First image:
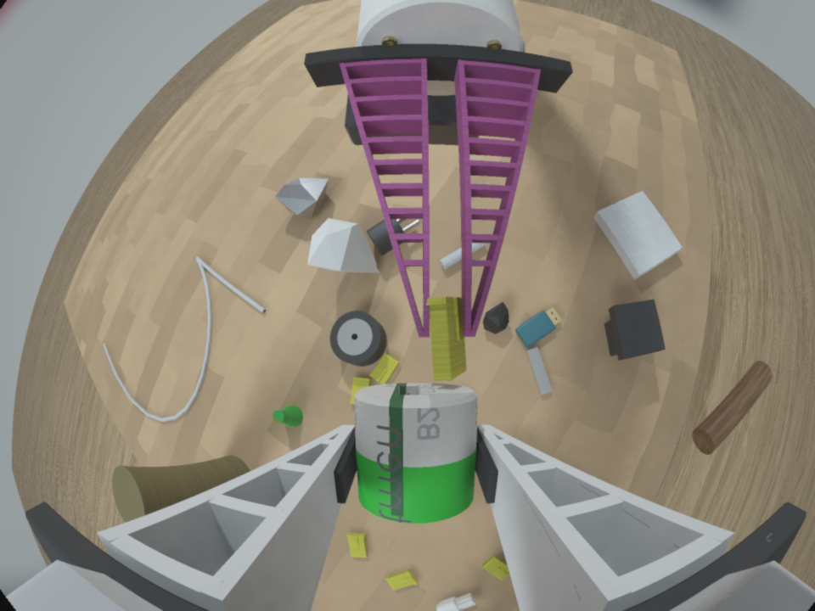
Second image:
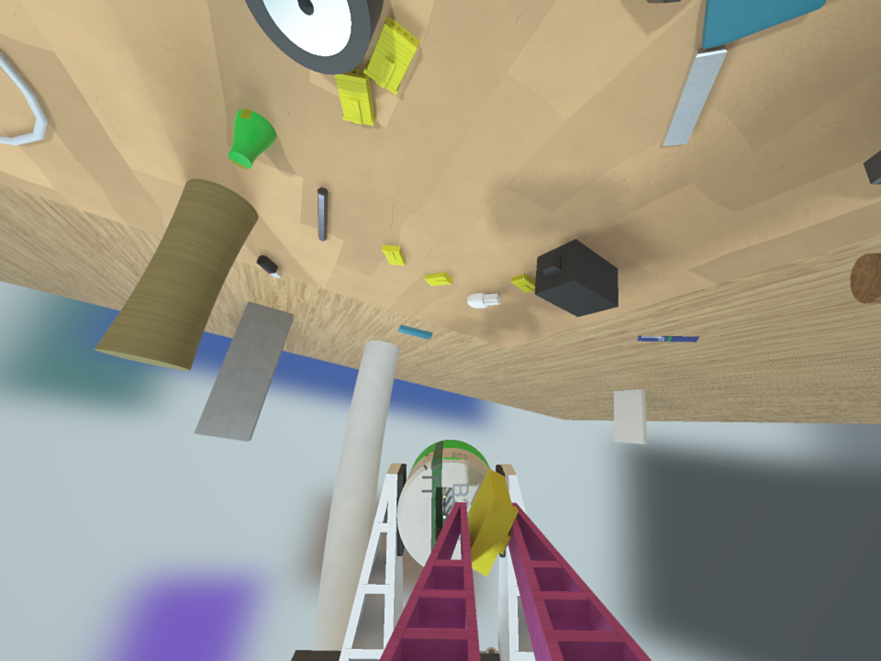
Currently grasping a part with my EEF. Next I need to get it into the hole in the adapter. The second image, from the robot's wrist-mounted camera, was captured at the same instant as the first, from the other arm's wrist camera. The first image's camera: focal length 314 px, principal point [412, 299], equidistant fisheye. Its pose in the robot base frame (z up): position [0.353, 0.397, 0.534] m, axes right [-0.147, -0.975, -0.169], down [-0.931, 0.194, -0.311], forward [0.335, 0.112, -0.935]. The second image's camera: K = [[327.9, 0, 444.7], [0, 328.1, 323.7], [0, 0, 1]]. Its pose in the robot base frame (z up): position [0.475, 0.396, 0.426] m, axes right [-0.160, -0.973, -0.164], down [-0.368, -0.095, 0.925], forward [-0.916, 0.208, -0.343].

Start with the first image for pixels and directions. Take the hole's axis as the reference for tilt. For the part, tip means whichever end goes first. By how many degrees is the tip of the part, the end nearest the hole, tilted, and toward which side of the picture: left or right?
4° to the right

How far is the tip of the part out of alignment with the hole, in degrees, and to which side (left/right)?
4 degrees, right

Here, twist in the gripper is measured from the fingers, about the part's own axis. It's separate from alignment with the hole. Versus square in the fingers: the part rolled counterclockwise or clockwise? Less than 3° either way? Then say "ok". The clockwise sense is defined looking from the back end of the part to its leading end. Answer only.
Clockwise

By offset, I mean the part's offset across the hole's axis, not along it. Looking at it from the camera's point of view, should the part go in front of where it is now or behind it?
front

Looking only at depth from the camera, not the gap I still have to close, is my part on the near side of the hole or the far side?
It's on the far side.

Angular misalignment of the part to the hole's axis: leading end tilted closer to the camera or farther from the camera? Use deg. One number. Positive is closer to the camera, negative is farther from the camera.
-4

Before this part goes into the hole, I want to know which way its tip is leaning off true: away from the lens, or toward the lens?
Away from the lens

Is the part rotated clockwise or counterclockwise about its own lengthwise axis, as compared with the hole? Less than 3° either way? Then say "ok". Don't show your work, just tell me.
Clockwise

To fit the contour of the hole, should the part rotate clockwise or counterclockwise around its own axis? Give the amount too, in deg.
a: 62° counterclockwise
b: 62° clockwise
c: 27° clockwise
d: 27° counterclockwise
d
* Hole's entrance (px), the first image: [408, 390]
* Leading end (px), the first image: [451, 375]
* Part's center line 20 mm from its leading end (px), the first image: [447, 310]
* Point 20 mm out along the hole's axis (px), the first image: [408, 320]
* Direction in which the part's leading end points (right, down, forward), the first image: [0.07, 1.00, -0.06]
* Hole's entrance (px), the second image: [444, 513]
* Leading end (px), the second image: [486, 494]
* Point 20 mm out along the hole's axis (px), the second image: [443, 546]
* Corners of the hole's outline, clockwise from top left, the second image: [434, 487], [454, 487], [454, 541], [434, 541]
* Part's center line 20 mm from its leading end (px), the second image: [490, 529]
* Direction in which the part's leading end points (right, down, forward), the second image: [0.08, 0.09, 0.99]
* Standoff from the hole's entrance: 3.3 mm
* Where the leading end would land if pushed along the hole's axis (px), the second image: [485, 491]
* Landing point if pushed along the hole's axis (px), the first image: [451, 386]

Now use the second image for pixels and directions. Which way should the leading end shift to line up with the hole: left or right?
Left
